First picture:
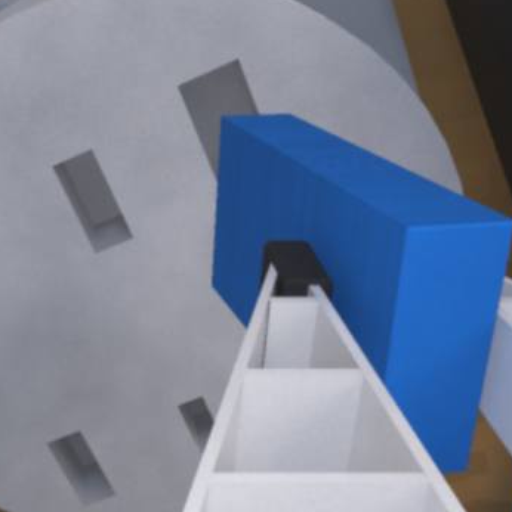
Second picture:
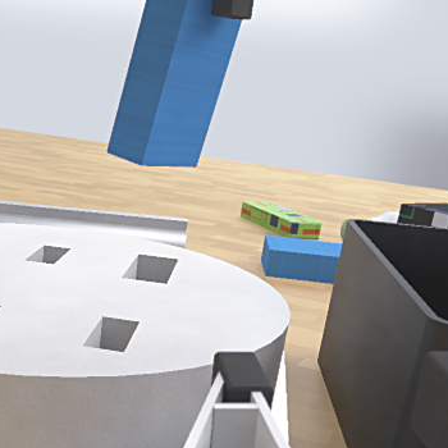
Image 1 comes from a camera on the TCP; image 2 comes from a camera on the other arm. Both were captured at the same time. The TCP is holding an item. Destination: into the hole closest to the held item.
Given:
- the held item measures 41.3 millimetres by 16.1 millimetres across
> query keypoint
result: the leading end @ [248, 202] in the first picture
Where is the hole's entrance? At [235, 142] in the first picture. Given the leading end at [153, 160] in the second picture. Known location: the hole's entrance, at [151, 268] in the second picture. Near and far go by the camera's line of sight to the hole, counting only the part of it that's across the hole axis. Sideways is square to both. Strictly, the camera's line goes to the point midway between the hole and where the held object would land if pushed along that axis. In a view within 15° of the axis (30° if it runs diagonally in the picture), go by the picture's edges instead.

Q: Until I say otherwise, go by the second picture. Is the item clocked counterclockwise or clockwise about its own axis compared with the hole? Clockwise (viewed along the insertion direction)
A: Clockwise
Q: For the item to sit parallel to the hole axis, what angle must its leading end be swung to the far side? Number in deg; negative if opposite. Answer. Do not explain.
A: -1
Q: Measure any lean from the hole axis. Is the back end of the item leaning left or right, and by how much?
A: Right, 10°
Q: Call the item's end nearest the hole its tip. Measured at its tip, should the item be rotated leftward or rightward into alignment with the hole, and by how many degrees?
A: Rightward, 10°
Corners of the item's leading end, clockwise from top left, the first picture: [222, 117], [286, 115], [272, 279], [212, 283]
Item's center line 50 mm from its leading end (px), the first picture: [343, 279]
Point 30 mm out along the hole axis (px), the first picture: [255, 177]
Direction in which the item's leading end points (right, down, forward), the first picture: [-0.16, -0.36, 0.92]
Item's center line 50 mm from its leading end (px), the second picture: [192, 21]
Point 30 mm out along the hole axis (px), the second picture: [160, 193]
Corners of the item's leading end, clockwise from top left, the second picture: [107, 153], [164, 155], [195, 167], [140, 165]
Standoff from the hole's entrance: 41.9 mm
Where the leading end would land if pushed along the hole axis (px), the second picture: [141, 266]
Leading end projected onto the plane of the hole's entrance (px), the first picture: [221, 149]
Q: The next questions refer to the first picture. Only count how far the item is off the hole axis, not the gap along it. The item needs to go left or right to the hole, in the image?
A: Right
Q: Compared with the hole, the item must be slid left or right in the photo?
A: Right
